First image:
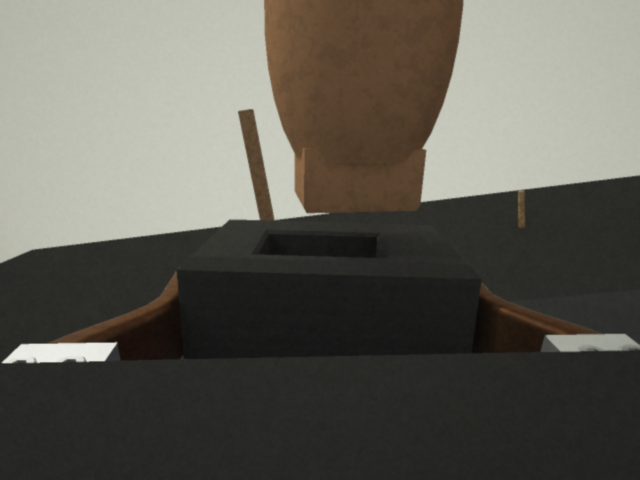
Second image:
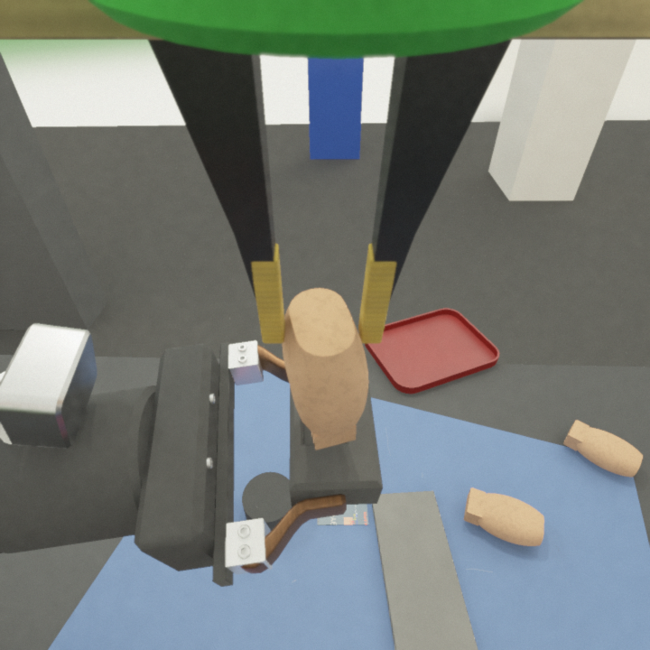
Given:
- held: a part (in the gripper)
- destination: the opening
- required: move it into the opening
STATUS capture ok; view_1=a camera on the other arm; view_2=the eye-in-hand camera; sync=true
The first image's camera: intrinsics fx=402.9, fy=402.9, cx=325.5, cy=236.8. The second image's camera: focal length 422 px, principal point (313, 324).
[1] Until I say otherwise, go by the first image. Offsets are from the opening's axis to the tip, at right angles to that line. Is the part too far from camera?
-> Yes

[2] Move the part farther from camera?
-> No

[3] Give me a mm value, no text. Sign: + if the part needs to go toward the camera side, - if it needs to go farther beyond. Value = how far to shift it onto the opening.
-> 1.6

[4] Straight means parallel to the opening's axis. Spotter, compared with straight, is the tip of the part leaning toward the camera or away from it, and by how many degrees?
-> Away from the camera, 3°

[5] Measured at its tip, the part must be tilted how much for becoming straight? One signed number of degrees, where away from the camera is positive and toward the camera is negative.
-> -3°

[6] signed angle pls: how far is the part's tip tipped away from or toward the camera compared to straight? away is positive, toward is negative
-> +3°

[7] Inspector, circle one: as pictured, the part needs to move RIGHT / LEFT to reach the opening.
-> Left
